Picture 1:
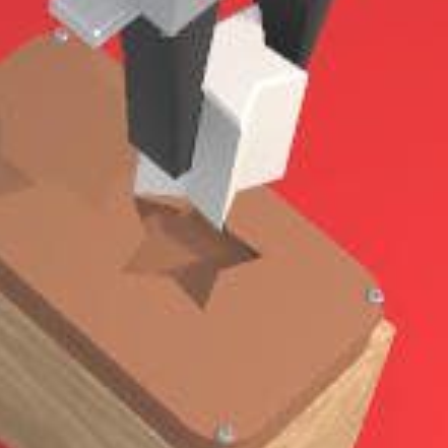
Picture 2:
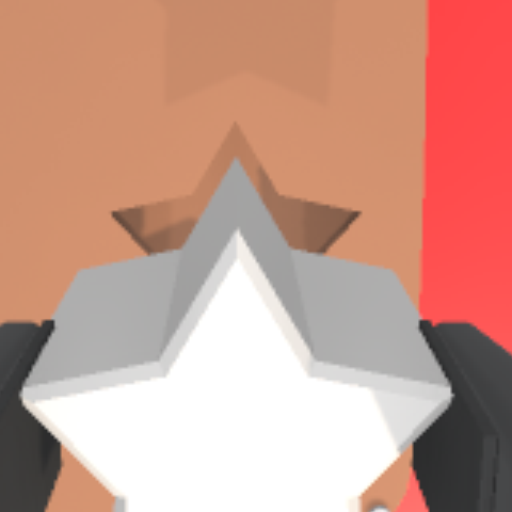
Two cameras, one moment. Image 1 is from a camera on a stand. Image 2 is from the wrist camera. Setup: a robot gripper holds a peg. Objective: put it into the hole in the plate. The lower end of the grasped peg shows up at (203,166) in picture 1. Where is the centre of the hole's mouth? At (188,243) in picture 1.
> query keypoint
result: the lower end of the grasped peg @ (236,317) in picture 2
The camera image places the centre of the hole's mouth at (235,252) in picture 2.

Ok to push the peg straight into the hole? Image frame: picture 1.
Yes. It's lined up and straight, so slide it straight in.
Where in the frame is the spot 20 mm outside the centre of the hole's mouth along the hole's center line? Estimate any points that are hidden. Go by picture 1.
(195,206)
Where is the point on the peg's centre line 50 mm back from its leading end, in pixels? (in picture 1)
(224,58)
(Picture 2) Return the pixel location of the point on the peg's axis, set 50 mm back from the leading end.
(237,465)
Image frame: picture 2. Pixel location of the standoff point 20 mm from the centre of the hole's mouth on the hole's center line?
(235,281)
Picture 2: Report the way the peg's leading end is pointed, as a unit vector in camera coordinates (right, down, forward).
[0.00, -0.19, 0.98]
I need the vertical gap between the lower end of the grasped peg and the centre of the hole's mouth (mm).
40.0 mm
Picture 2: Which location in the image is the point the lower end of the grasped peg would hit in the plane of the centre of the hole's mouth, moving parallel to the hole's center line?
(236,252)
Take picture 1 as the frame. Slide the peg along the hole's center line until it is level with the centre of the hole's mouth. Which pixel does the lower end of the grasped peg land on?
(188,243)
